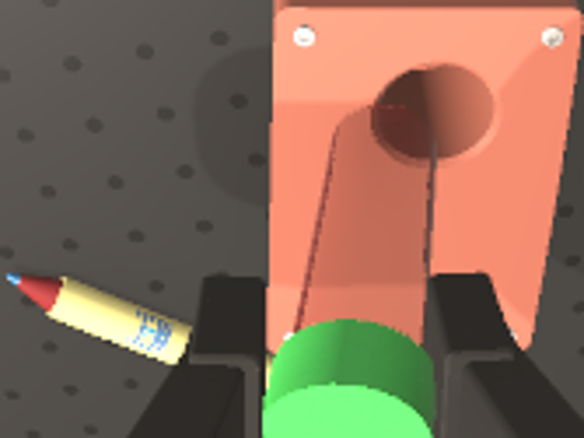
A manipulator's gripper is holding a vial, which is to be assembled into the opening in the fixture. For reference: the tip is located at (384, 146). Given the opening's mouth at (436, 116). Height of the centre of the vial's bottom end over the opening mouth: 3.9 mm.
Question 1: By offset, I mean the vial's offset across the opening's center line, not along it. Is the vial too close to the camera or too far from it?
Too far
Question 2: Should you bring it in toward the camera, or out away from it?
In toward the camera
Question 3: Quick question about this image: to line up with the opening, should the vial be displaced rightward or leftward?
It should be displaced rightward.
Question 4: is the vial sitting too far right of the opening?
no
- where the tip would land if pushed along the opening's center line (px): (383, 134)
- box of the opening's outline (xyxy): [377, 67, 495, 163]
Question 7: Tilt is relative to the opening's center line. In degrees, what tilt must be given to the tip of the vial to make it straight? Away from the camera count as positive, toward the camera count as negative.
-4°
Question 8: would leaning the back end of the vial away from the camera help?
yes
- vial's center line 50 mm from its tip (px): (361, 319)
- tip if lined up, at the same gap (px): (438, 128)
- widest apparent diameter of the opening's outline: 119 px
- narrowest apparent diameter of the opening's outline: 95 px
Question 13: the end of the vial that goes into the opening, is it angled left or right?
right
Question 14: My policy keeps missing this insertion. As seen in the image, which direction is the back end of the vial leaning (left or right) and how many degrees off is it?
Left, 7 degrees
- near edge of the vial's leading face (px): (378, 106)
